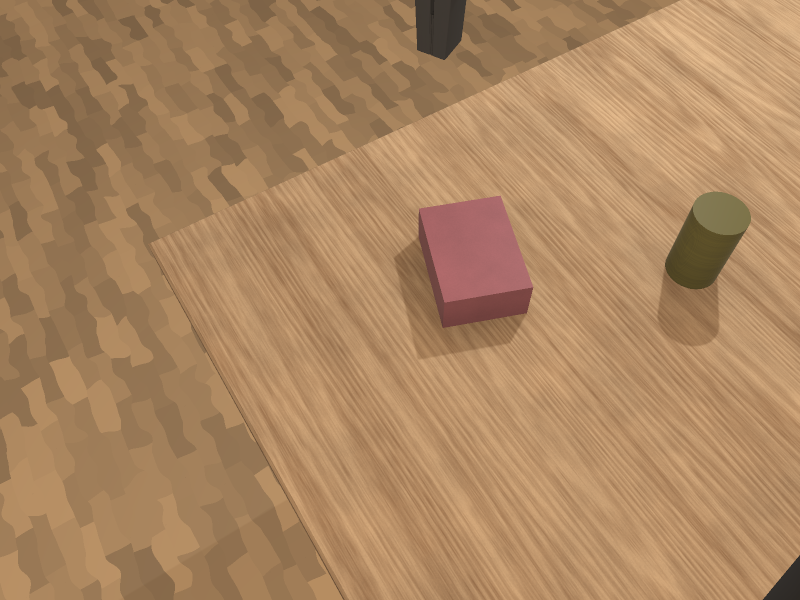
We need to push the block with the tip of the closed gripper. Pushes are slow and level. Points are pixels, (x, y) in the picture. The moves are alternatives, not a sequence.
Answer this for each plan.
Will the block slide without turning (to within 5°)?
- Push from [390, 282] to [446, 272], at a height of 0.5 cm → Yes
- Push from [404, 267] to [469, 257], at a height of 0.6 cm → No
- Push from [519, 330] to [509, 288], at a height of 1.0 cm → No
